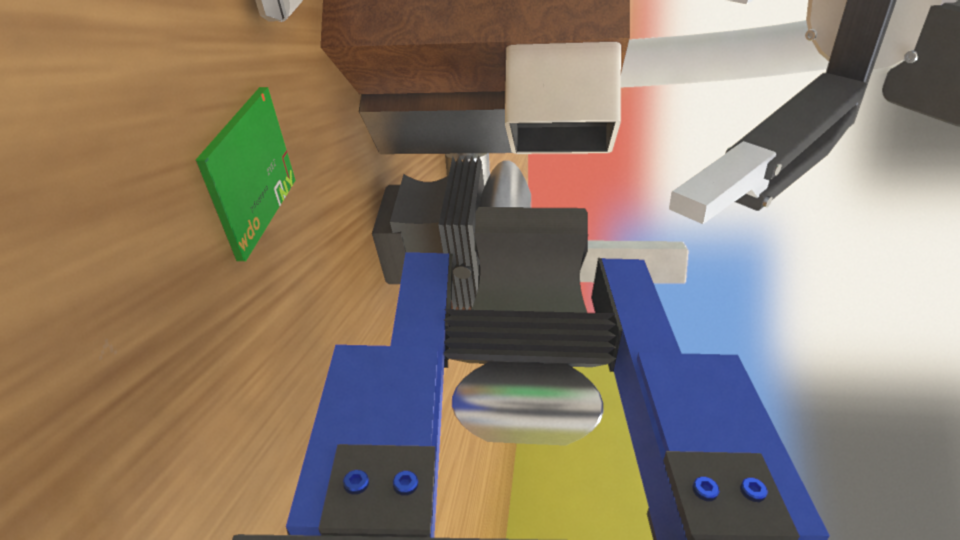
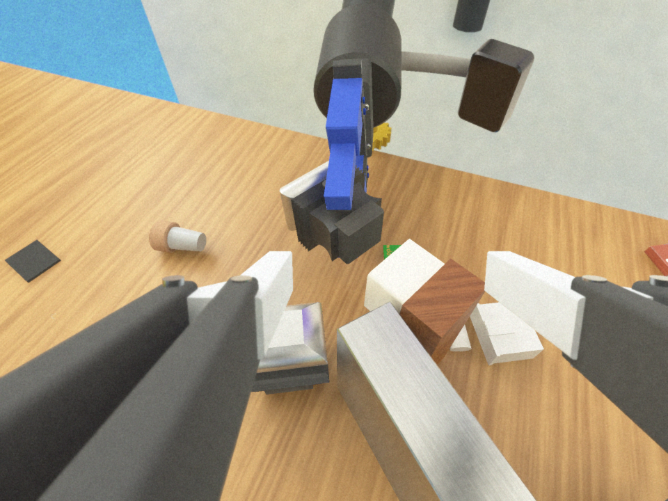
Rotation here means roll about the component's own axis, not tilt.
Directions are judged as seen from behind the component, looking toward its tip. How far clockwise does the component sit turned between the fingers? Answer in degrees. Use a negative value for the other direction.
-7

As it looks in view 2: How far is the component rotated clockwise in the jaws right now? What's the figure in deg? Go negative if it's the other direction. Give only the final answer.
7
